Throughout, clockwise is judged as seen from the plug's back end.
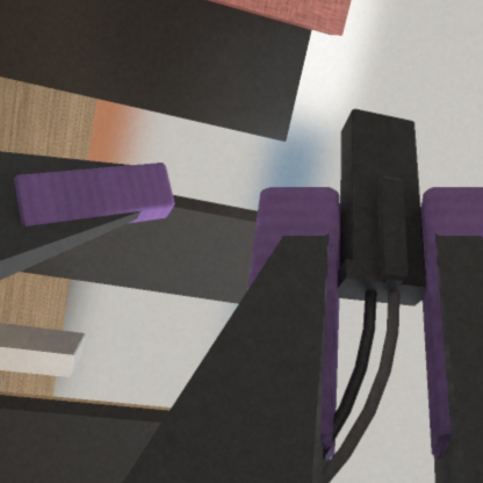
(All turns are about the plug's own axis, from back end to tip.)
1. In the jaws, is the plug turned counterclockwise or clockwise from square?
Clockwise

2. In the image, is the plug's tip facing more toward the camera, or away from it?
Away
